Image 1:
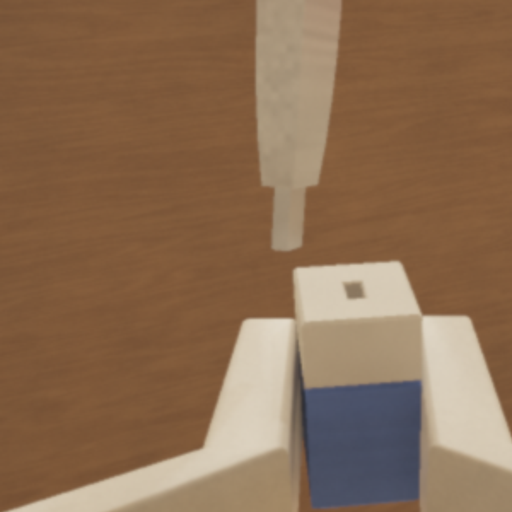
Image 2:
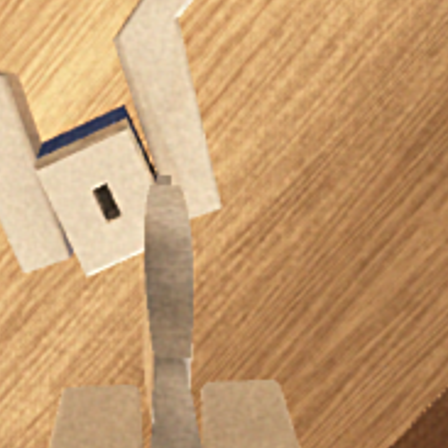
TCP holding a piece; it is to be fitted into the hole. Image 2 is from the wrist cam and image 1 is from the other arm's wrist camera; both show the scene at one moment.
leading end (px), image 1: (286, 247)
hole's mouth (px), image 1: (354, 289)
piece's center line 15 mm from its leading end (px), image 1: (295, 101)
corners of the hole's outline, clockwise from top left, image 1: (343, 282), (361, 281), (366, 297), (347, 298)
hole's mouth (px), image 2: (106, 202)
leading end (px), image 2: (163, 190)
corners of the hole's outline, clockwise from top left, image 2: (91, 189), (106, 183), (121, 215), (107, 222)
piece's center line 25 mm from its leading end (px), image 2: (166, 286)
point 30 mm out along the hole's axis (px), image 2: (108, 253)
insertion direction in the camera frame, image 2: [-0.05, -0.32, 0.95]
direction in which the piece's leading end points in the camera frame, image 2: [-0.02, -0.54, 0.84]
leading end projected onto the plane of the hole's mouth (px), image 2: (161, 184)
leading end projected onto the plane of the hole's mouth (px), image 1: (289, 291)

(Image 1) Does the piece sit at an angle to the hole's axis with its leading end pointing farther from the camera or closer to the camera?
closer

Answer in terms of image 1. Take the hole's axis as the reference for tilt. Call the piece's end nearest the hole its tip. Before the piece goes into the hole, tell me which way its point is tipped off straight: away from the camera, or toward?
Toward

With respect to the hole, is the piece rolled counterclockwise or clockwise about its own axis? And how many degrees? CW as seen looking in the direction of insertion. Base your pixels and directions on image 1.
25° clockwise

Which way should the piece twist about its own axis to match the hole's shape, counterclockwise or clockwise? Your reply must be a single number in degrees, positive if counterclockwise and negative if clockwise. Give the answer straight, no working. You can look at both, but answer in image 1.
25

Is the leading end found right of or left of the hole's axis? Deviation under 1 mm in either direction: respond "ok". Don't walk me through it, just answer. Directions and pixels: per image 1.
left

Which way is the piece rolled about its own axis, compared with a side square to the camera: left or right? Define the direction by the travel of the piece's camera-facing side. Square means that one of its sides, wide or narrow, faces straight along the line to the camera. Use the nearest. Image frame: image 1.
left

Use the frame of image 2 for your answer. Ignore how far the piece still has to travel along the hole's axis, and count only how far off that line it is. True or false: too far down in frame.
False

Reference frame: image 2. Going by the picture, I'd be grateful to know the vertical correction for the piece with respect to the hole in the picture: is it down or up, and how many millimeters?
Down, 2 mm
